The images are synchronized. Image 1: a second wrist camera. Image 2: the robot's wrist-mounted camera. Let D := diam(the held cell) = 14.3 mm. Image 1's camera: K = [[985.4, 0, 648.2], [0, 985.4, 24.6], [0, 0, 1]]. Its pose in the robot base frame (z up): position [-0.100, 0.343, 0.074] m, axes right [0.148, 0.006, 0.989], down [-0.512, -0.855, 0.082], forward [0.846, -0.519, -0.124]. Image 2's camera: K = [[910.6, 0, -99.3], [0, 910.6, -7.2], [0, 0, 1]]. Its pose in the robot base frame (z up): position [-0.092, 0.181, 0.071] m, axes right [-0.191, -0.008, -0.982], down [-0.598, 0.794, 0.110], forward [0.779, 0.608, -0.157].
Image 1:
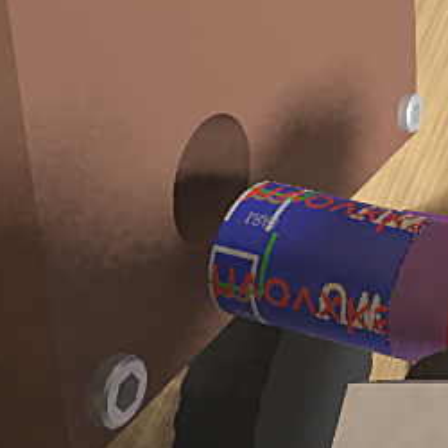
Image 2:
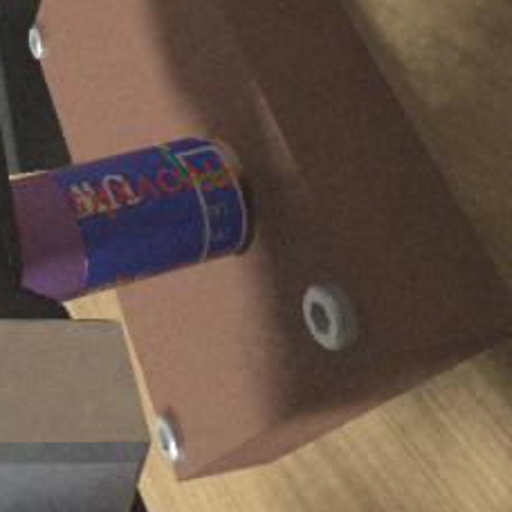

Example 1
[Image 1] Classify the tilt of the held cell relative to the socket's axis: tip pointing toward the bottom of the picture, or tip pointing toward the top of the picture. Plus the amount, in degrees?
Up, 6°
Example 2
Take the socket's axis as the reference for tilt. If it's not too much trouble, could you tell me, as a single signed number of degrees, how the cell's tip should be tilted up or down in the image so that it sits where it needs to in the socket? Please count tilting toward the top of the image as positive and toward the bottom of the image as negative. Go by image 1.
-6°
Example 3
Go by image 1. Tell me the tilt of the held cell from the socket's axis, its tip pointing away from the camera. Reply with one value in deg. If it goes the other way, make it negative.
4
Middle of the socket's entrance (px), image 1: (214, 181)
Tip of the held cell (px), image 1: (249, 245)
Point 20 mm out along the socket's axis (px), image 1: (389, 200)
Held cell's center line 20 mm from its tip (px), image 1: (417, 287)
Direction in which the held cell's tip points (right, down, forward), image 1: [-0.96, -0.17, 0.22]
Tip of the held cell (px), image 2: (210, 195)
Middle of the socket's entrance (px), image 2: (223, 195)
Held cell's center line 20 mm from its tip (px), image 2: (59, 234)
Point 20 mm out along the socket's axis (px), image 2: (73, 219)
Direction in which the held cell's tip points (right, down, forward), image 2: [0.95, -0.16, 0.27]
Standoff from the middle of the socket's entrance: 5 mm
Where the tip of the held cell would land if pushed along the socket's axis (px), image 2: (247, 189)
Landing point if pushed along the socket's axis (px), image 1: (207, 241)
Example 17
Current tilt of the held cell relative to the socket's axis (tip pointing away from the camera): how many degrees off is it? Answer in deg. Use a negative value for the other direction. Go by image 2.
6
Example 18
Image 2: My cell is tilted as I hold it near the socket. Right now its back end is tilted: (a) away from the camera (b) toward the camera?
b
